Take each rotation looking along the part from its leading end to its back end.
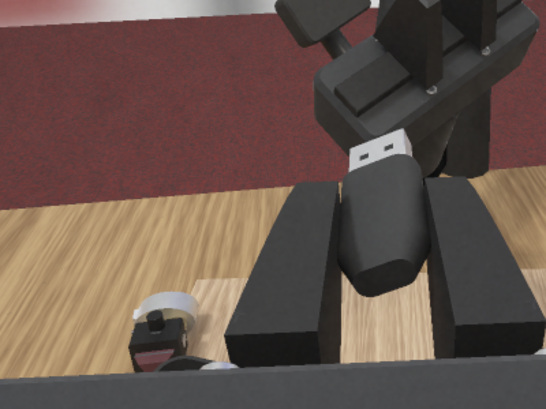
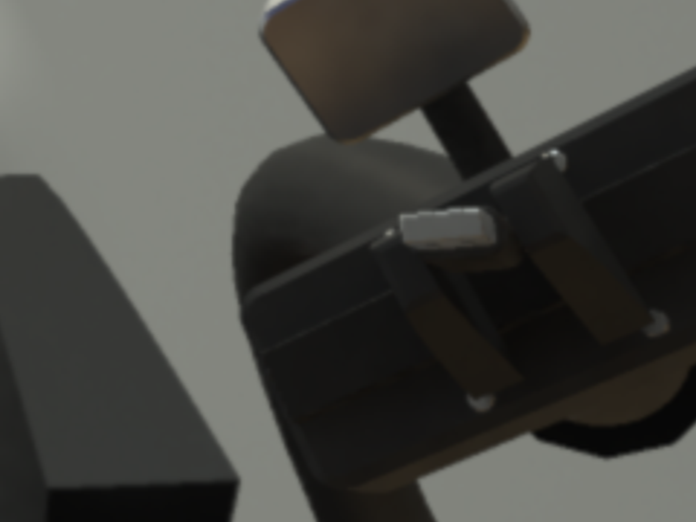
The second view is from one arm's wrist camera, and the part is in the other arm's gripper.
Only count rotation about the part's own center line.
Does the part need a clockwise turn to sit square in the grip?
no
